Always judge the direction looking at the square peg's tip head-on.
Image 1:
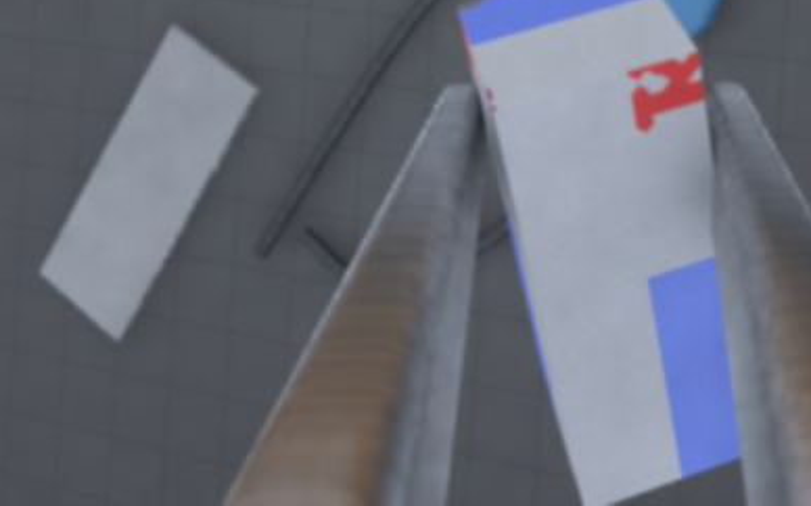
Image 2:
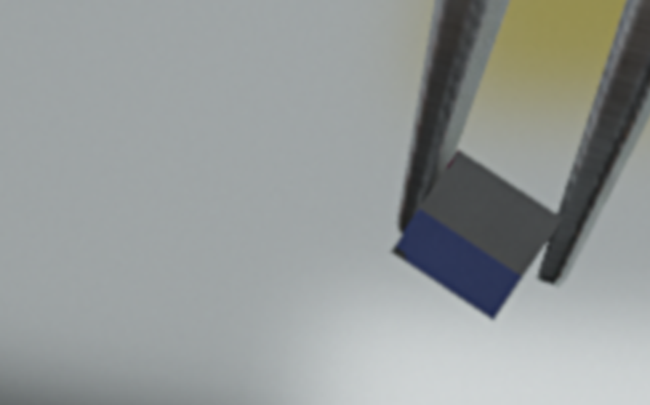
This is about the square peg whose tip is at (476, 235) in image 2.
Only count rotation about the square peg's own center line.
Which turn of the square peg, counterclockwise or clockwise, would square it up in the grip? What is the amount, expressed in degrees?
Counterclockwise, 15.5°
